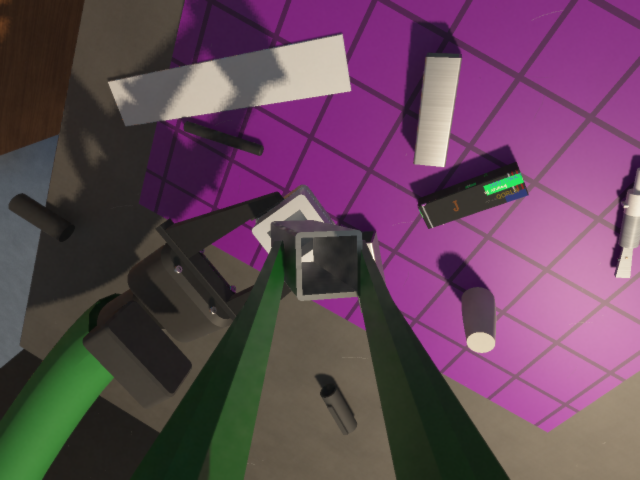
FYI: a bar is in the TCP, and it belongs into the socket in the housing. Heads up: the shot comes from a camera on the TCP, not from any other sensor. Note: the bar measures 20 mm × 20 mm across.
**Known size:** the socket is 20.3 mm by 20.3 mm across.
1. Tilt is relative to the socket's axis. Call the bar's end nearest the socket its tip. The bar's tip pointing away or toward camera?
away
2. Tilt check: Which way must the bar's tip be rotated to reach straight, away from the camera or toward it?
The tip must be rotated 13° toward the camera.
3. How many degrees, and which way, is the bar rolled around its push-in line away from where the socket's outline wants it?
36° clockwise.
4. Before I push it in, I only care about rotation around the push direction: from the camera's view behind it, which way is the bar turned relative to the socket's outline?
Clockwise
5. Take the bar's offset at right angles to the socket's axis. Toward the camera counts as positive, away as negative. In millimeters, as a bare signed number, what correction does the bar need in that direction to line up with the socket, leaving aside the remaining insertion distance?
-5
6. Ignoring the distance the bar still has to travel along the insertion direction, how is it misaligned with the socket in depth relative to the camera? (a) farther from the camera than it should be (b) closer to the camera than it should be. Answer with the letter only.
b
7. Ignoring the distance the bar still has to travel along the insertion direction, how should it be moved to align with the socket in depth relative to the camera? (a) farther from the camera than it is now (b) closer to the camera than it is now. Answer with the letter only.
a
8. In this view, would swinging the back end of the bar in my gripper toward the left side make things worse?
No
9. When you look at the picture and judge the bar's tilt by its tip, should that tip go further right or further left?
The tip should go further right.
